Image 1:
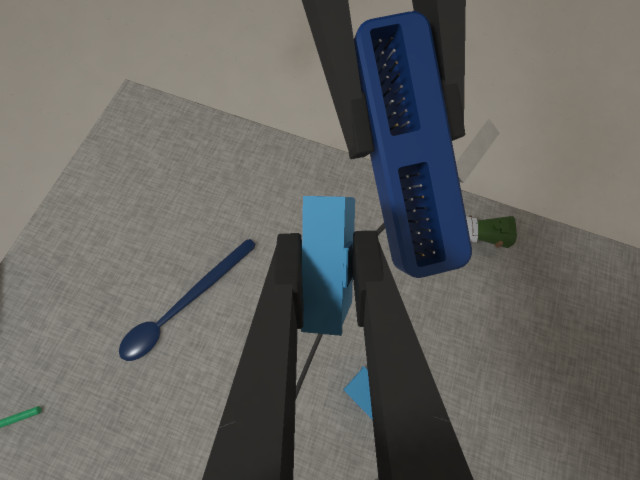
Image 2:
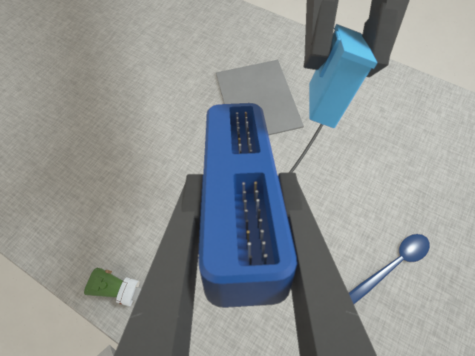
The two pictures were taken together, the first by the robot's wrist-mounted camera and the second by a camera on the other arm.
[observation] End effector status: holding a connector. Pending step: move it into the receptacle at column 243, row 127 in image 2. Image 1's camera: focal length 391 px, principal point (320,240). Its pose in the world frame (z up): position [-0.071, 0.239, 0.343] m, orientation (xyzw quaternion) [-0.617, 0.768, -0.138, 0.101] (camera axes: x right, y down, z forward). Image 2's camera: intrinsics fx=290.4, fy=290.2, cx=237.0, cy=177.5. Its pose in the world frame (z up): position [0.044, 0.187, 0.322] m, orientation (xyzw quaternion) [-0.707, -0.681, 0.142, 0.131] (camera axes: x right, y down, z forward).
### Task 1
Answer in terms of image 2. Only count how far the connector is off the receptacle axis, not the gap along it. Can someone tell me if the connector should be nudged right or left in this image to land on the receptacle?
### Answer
It should be nudged left.
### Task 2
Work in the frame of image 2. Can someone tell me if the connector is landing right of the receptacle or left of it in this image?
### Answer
It's landing right of it.
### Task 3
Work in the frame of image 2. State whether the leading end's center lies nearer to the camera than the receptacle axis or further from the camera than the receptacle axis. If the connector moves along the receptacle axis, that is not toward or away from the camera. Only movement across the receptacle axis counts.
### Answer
further
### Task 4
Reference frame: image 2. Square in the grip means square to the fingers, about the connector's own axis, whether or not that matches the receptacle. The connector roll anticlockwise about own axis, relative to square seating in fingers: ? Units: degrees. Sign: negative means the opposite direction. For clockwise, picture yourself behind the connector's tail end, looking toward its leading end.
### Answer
-3
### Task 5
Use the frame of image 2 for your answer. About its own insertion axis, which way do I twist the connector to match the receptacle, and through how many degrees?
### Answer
Counterclockwise, through 14 degrees.
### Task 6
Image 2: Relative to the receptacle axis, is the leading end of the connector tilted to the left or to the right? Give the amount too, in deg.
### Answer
17° left
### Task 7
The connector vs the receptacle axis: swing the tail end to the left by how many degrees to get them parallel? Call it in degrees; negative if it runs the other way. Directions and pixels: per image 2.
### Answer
17
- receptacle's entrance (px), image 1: (422,215)
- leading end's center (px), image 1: (337,251)
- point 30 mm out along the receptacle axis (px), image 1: (459,217)
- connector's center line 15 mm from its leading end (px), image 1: (330,259)
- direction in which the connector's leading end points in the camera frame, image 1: [0.20, -0.13, 0.97]
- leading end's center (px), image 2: (320,103)
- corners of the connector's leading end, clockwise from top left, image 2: (308,83), (330,91), (335,129), (308,119)
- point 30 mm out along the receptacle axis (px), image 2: (242,57)
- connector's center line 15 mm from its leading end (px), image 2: (337,71)
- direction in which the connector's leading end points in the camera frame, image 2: [-0.27, 0.70, 0.66]
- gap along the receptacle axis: 7.1 mm
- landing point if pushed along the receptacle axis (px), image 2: (317,118)
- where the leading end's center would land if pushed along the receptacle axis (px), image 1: (335,248)
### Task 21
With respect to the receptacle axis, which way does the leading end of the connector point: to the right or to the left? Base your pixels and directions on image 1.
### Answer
right
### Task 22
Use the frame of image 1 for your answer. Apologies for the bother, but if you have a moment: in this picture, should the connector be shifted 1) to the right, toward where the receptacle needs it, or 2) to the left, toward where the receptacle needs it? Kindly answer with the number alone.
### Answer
1
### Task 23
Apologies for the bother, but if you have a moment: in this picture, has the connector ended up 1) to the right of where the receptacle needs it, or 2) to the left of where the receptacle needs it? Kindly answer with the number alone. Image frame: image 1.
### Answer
2
